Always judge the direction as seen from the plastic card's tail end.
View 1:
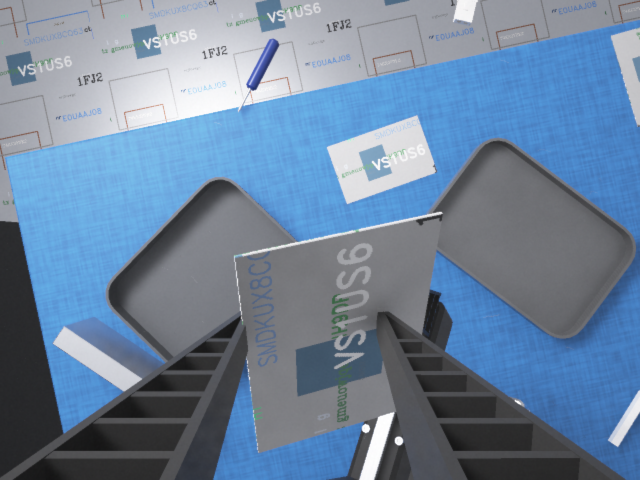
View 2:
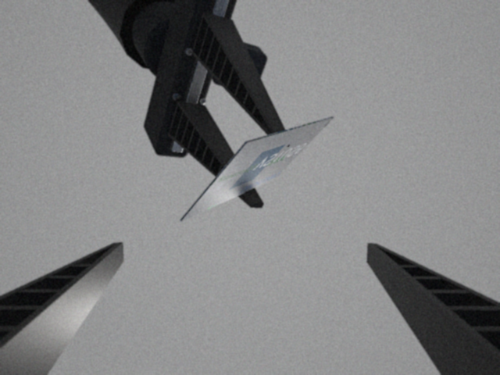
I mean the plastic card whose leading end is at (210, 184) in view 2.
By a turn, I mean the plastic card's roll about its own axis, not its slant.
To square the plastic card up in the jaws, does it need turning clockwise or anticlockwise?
Clockwise
